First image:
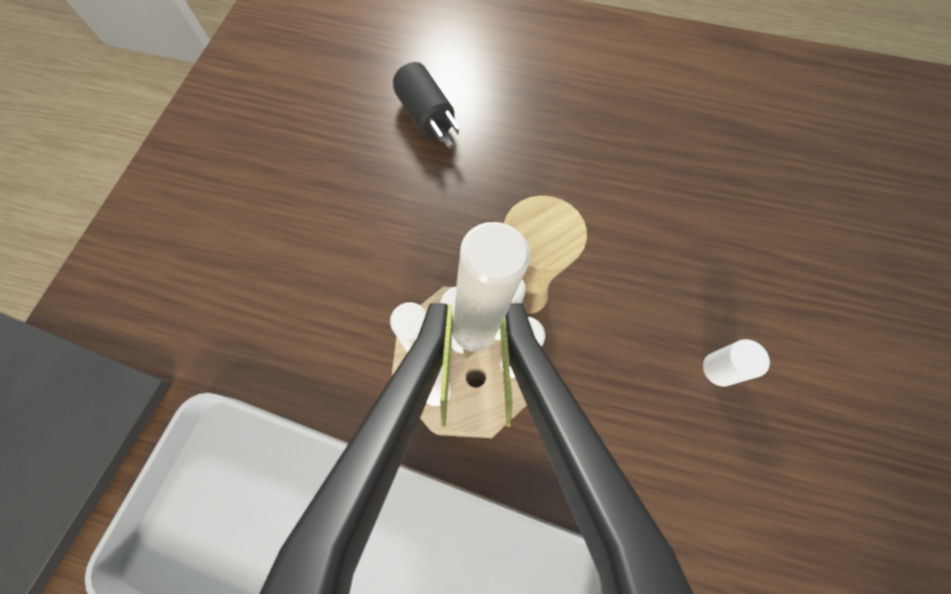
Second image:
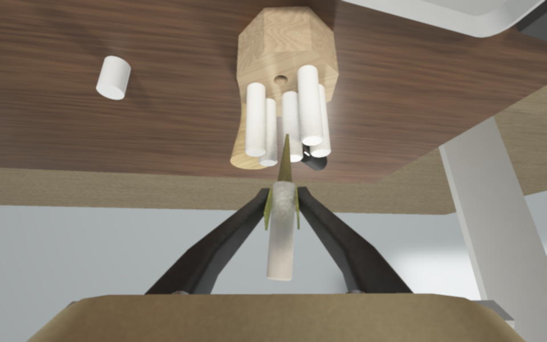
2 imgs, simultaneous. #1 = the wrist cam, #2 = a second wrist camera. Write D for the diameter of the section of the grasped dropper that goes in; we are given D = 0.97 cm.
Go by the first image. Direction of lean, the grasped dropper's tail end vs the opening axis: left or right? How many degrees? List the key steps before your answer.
Tip at [466, 356]
50 mm back along its center line: [478, 314]
If it were straight, that would be at [463, 317]
The difference has a component of 15.2 px right
At about 3.52 px/mm, that's 15.2 / 3.52 = 4.3 mm
Its tail end leans asin(4.3 / 50) = 5° that way, so its tip points left
Answer: Right, 5 degrees
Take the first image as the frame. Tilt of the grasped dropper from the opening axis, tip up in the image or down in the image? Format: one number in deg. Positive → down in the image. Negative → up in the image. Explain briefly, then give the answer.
Tip at [466, 356]
50 mm back along its center line: [478, 314]
If it were straight, that would be at [463, 317]
The difference has a component of 2.7 px up in the image
At about 3.35 px/mm, that's 2.7 / 3.35 = 0.8 mm
Its tail end leans asin(0.8 / 50) = 1° that way, so its tip points down in the image
Answer: +1
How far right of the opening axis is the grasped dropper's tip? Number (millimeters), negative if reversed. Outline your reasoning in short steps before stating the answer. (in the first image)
Tip at [466, 356], opening at [475, 377]
Gap along the axis ≈ 45.1 mm
Pushed straight in, it lands at [468, 377]
Its miss has a component of 7.3 px left
Scale that way ≈ 2.04 px/mm
Offset = 7.3 / 2.04 = 3.6 mm
Answer: -3.6
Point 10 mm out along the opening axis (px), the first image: [475, 373]
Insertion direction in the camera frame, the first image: [0.00, 0.35, 0.94]
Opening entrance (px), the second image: [280, 80]
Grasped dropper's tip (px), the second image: [287, 134]
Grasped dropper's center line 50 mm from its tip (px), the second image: [283, 208]
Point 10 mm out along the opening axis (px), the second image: [281, 91]
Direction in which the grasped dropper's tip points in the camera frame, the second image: [0.07, -0.94, 0.33]
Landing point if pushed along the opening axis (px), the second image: [285, 80]
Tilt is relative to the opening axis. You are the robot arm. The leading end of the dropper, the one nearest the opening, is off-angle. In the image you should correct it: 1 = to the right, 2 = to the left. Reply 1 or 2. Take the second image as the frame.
2
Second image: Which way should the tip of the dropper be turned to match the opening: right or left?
Left
